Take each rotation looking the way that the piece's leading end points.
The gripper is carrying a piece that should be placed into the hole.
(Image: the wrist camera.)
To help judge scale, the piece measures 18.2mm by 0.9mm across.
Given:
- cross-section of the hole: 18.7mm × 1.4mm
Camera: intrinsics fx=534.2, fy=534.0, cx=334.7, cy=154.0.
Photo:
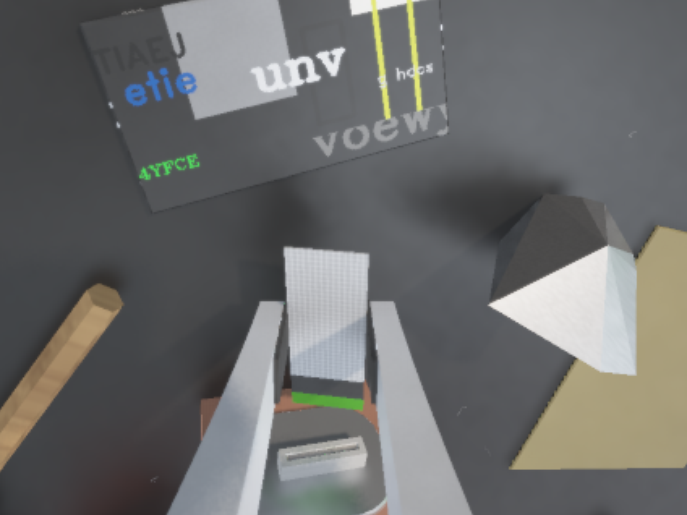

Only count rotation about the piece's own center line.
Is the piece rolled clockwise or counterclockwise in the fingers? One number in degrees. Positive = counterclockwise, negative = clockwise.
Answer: -7
